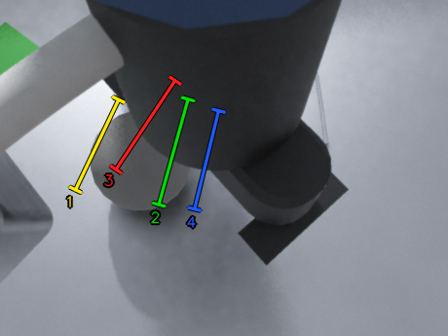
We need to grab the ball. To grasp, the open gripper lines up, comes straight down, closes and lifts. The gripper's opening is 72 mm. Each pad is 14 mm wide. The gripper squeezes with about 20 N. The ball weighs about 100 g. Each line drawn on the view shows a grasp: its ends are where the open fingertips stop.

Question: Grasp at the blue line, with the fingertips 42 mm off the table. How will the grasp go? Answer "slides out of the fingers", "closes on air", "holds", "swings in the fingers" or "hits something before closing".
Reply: closes on air
